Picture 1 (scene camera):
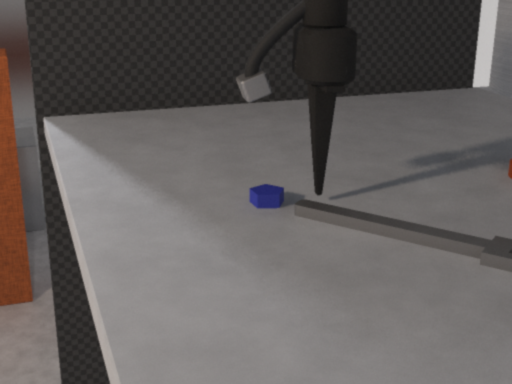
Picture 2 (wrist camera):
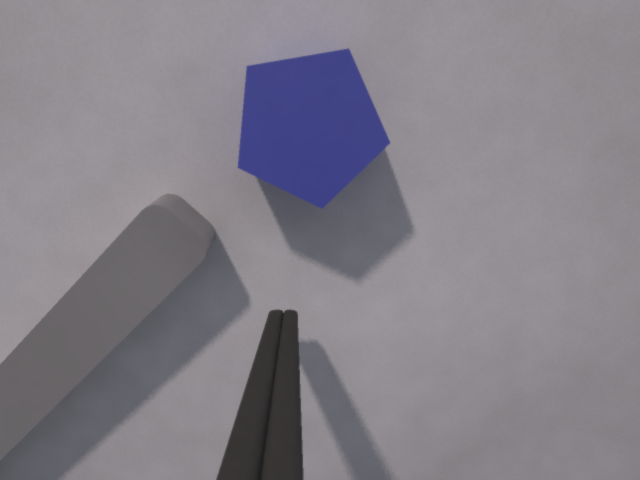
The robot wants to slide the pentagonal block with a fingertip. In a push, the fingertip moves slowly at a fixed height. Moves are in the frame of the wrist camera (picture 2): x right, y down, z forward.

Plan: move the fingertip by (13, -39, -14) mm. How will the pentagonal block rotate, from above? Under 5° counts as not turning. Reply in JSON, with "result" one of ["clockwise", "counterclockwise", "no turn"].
{"result": "counterclockwise"}

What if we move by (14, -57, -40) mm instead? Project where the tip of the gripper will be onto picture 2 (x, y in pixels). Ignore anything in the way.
(337, 72)
